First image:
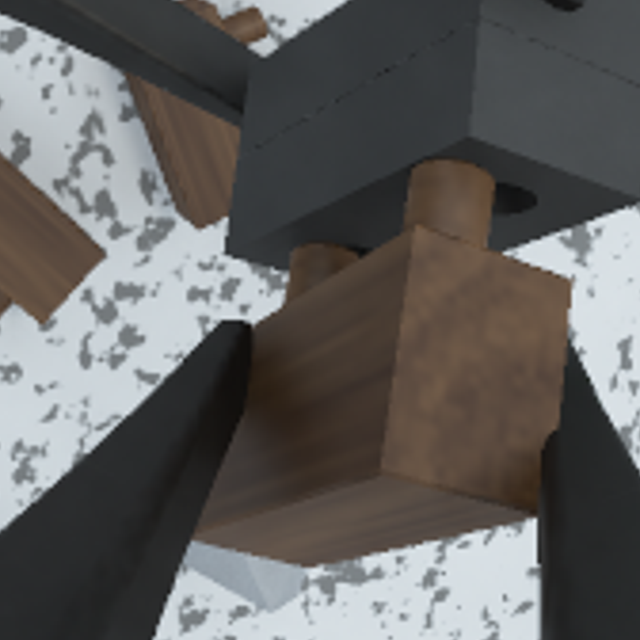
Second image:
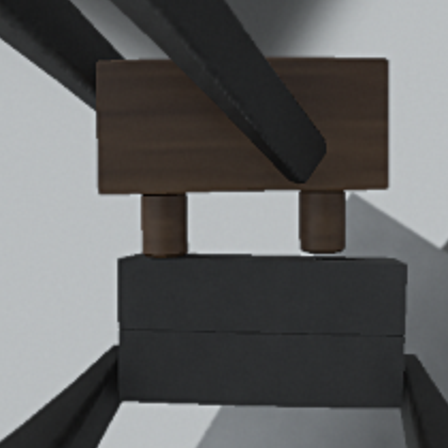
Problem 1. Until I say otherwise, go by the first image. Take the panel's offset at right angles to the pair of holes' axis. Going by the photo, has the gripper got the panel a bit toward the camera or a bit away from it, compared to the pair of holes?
A bit toward the camera, 5.7 mm.

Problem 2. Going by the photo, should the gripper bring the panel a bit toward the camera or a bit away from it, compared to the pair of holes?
A bit away from the camera, 5.7 mm.

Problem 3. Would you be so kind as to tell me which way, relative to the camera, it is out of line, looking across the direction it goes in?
Toward the camera

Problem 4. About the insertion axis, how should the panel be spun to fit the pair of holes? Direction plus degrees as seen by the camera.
CW 5.4°

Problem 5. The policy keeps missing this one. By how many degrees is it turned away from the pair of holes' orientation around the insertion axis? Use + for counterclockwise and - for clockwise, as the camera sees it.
5.4°

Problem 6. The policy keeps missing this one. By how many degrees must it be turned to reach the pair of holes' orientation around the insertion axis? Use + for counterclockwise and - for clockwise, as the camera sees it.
-5.4°

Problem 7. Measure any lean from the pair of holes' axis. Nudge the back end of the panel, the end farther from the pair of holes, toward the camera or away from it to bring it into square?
Away from it

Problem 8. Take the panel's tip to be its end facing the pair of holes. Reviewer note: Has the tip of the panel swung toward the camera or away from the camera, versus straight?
The tip has swung 4.0° away from the camera.

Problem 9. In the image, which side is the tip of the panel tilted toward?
Right

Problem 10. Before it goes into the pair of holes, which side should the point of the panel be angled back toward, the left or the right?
It should be angled back toward the left.

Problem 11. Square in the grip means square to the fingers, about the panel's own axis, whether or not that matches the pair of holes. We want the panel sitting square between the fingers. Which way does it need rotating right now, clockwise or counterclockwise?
It needs rotating counterclockwise, by 31.8°.

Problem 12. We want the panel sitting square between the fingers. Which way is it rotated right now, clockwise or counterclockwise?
Right now it's rotated clockwise, by 31.8°.

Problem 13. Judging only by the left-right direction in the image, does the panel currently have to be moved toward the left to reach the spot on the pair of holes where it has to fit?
No
